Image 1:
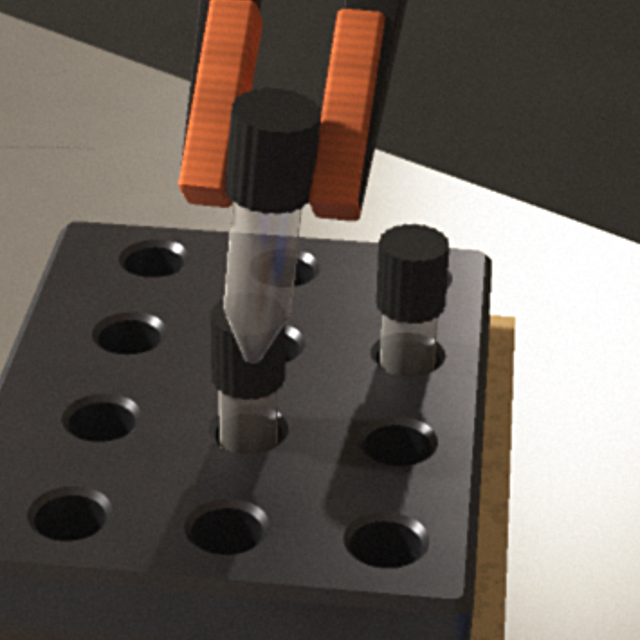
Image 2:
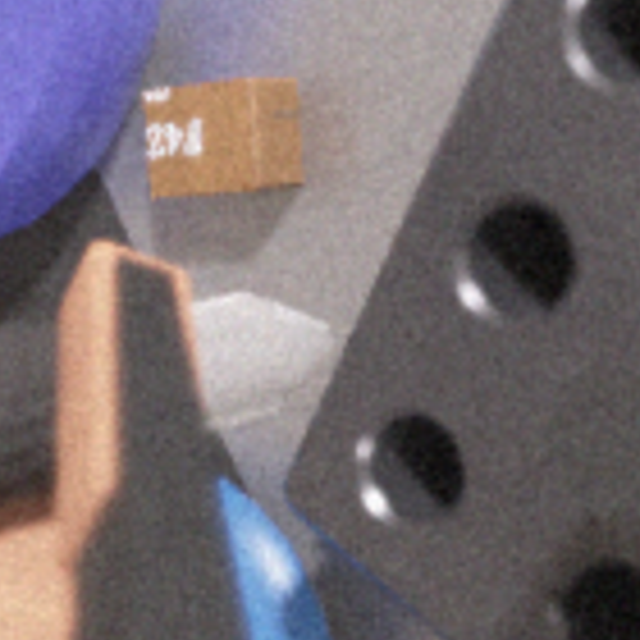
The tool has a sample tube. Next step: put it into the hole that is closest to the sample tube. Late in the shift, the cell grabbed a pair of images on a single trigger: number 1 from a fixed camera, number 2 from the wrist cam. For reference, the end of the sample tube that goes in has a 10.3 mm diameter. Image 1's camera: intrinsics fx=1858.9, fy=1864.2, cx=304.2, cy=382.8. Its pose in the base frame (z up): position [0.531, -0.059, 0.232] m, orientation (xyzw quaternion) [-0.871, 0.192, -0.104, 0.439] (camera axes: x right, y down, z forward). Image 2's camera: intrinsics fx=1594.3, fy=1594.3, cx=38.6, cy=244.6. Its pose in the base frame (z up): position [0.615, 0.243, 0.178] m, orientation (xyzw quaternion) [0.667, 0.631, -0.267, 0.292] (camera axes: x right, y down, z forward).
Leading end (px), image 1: [252, 358]
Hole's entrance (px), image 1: [227, 526]
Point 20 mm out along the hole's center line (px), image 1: [225, 430]
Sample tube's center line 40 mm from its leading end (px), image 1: [274, 133]
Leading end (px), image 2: [320, 336]
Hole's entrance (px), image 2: [513, 261]
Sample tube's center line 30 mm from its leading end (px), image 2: [68, 399]
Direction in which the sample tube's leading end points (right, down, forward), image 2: [0.75, -0.12, 0.65]
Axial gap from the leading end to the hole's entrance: 32.9 mm
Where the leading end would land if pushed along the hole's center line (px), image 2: [514, 306]
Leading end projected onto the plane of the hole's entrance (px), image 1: [253, 519]
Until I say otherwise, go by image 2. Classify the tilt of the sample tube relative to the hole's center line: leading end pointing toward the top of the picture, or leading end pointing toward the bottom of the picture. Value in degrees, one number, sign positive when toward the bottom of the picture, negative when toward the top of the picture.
-4
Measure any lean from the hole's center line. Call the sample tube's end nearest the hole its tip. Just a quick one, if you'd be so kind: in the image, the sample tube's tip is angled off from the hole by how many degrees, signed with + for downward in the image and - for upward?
-4°
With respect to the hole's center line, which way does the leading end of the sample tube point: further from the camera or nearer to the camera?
Nearer
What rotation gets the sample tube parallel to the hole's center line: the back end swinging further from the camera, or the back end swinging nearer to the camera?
Nearer
